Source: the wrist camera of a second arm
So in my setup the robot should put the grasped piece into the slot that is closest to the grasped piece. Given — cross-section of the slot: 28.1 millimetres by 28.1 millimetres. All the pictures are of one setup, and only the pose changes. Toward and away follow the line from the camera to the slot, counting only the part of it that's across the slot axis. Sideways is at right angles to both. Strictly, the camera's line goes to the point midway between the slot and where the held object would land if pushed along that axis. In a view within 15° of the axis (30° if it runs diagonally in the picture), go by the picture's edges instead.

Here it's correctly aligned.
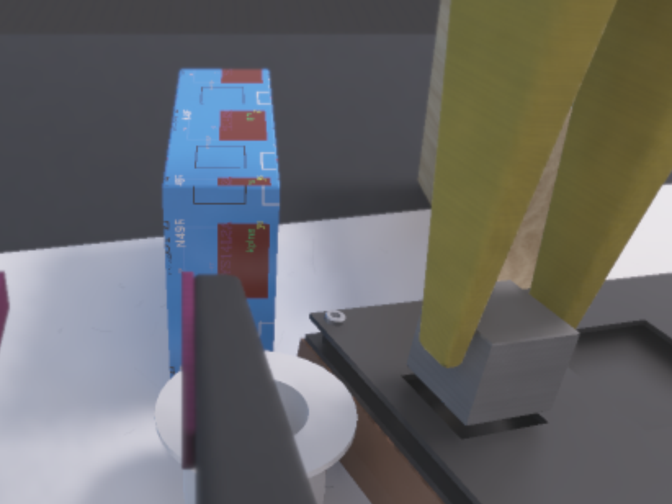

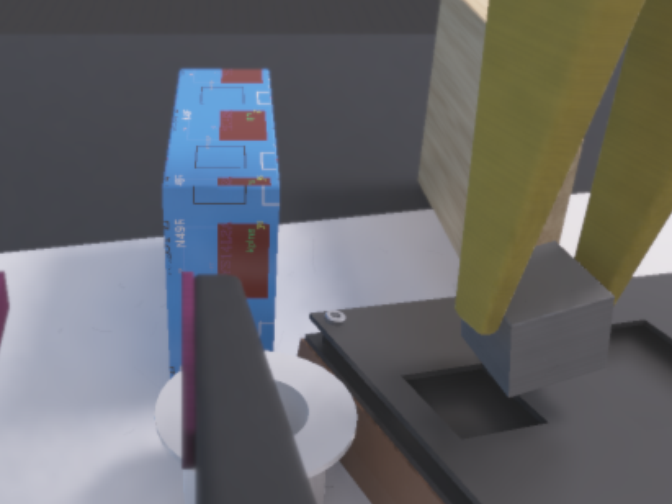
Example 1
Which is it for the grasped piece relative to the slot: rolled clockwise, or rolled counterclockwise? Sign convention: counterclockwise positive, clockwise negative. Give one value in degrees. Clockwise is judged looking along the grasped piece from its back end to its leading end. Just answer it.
-9
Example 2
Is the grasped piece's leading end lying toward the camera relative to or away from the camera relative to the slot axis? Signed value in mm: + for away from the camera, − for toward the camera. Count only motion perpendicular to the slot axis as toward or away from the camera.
14.4
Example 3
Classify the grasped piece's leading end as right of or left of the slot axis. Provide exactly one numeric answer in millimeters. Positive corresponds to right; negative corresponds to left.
10.1
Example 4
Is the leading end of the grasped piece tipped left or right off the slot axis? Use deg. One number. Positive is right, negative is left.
12
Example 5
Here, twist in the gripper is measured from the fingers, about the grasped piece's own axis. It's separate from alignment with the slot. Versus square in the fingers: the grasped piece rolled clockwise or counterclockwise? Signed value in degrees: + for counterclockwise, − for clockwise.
-9

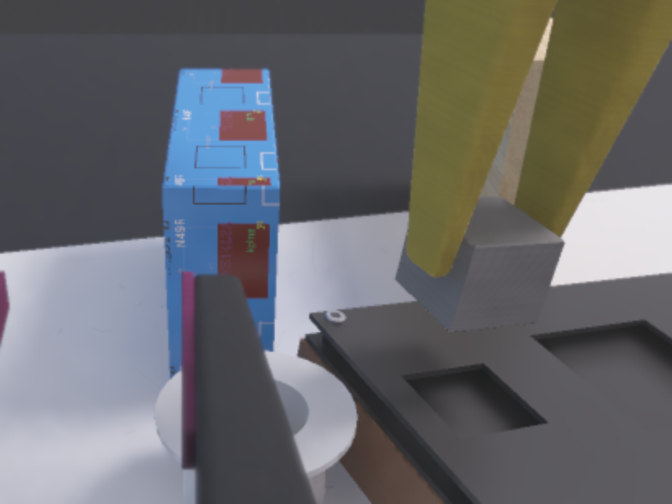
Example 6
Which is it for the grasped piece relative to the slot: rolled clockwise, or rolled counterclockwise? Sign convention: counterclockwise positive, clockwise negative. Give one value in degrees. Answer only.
-2
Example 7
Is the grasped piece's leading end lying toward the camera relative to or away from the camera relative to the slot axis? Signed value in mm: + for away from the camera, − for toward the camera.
10.0
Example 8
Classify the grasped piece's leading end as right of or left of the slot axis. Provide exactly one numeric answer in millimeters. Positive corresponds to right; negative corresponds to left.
-9.6
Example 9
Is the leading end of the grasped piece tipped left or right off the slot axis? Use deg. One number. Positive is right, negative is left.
0
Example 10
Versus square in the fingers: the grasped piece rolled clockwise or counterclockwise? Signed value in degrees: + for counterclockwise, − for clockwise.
-6

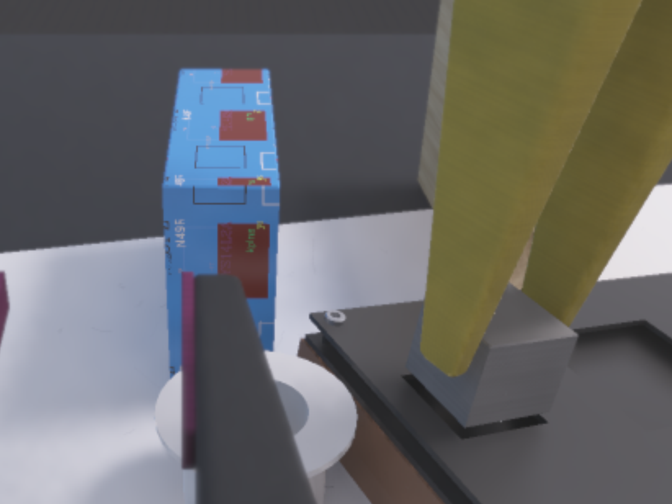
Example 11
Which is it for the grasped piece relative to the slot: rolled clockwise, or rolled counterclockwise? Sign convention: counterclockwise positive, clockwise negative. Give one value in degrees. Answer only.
0
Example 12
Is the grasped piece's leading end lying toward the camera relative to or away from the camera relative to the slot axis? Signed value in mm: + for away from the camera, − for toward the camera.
0.3
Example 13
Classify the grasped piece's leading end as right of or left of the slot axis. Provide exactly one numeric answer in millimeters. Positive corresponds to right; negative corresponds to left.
-0.1
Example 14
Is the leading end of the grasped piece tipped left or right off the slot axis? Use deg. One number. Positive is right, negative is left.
0
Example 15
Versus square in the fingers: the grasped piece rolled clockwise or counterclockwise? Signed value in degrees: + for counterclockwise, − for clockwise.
-10

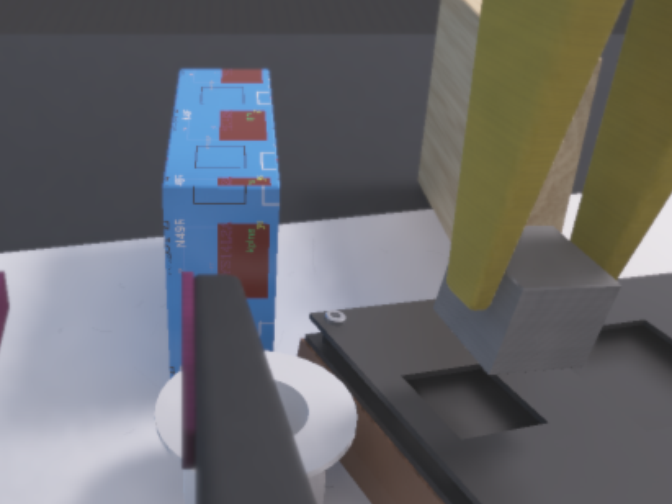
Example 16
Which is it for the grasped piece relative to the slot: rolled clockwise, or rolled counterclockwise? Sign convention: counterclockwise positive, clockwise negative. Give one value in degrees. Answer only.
-5
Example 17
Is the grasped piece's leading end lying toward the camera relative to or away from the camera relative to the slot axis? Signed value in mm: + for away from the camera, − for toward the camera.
-4.4
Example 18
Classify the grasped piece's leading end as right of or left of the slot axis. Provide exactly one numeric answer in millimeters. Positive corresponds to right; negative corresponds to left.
2.9
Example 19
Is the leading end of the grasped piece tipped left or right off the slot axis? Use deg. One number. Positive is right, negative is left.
-3
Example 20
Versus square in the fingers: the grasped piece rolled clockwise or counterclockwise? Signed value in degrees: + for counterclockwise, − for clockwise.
0

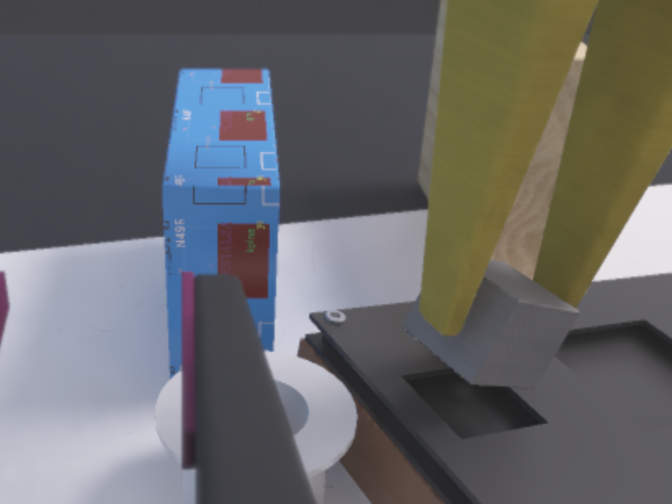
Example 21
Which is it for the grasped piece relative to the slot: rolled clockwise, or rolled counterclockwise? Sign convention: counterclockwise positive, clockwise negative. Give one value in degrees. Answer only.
7
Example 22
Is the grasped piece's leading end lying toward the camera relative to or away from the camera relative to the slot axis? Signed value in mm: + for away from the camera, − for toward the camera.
4.6
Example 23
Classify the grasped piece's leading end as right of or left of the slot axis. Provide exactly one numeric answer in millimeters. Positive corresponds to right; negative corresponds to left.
-4.6
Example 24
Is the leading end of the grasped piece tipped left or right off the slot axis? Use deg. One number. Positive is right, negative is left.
-11
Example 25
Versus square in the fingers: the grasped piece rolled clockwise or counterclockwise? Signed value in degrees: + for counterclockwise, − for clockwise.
7

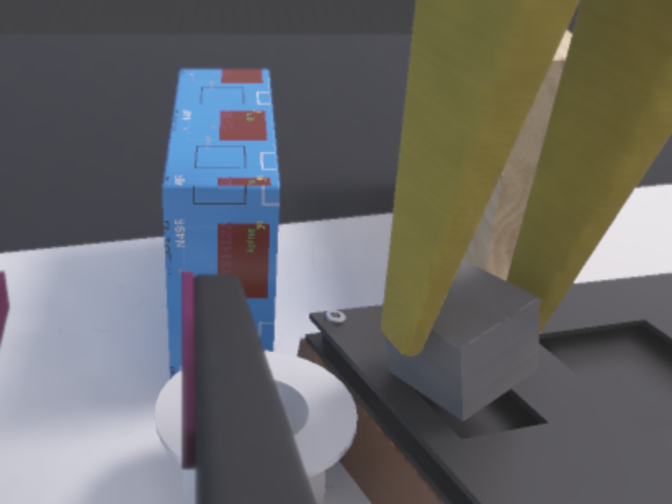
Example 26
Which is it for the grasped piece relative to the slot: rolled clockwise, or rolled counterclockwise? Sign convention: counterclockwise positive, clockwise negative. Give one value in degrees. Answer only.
11
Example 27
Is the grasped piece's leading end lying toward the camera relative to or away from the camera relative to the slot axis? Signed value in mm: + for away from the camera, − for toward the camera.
2.9
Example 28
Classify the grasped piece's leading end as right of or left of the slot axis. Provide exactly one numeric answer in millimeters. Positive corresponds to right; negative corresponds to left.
-4.8
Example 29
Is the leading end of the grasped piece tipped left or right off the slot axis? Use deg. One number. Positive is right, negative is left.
14
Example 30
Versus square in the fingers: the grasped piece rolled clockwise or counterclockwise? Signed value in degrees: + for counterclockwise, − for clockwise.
11

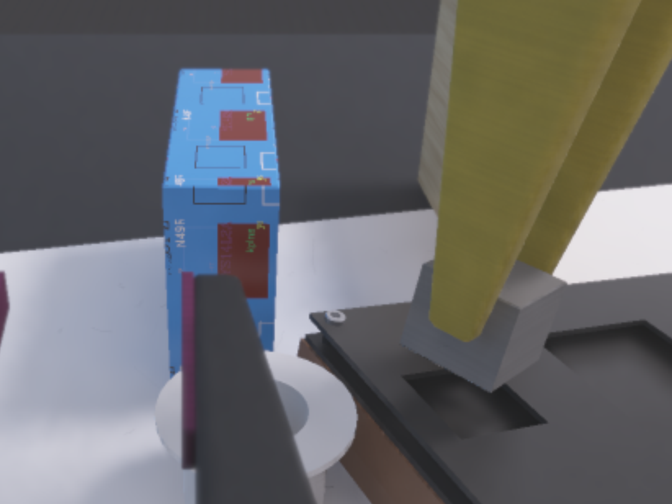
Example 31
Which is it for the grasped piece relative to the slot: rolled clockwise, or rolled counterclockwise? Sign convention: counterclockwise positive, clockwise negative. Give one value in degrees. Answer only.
24
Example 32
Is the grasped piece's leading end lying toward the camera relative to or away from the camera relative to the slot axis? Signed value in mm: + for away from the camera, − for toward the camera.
4.2
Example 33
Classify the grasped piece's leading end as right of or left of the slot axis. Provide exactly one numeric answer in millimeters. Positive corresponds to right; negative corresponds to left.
-4.6
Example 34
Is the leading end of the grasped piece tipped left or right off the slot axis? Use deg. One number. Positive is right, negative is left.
-1
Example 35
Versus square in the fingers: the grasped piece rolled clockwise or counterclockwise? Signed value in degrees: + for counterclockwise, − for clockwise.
0
